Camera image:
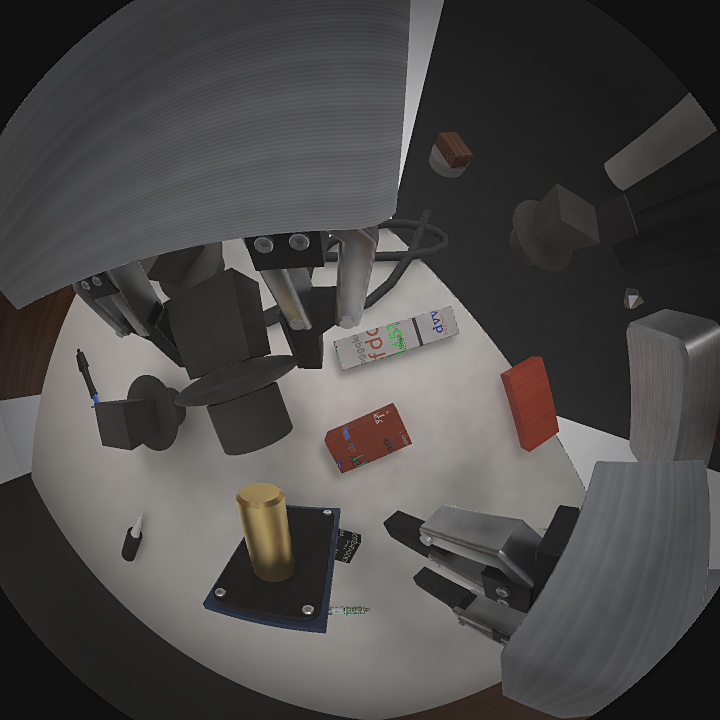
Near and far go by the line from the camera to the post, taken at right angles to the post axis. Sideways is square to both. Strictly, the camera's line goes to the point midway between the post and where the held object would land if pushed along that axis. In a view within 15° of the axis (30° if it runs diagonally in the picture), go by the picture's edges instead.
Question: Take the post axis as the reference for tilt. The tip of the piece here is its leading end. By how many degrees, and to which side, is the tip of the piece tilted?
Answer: 17° to the right
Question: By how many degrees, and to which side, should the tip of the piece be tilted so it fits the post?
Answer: 17° to the left
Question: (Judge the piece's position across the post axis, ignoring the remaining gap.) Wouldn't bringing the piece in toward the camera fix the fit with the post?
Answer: Yes
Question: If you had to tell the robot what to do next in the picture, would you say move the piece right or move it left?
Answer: I'd say move it left.
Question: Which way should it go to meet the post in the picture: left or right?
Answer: Left
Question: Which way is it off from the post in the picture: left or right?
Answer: Right
